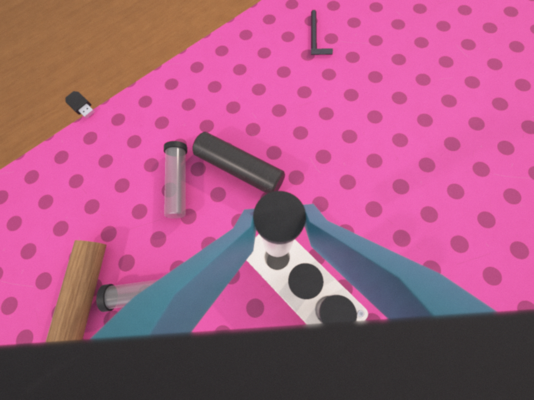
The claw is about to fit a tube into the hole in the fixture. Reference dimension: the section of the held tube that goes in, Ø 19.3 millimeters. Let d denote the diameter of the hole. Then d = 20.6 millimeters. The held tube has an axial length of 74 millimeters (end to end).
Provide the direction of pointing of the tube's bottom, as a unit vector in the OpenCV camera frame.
[0.02, 0.30, 0.95]
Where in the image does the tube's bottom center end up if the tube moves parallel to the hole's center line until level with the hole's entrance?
(279, 251)
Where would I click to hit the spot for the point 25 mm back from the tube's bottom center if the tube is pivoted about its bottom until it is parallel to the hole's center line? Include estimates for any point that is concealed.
(276, 235)
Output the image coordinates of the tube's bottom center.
(277, 242)
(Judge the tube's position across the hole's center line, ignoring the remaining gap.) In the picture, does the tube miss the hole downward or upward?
It misses upward in the picture.
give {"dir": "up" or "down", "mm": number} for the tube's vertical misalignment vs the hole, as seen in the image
{"dir": "up", "mm": 5}
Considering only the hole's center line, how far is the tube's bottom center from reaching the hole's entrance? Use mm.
Unclear when looking along the axis: roughly 30 to 56 mm. A look from the side would settle it.
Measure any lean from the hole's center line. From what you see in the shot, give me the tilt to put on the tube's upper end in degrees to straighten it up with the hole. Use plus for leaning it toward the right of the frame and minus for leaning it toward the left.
-2°
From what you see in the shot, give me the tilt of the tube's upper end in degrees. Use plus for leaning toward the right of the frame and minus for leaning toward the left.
2°
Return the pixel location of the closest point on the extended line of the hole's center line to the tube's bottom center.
(275, 249)
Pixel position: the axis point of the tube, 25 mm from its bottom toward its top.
(278, 235)
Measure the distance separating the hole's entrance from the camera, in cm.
24.6 cm
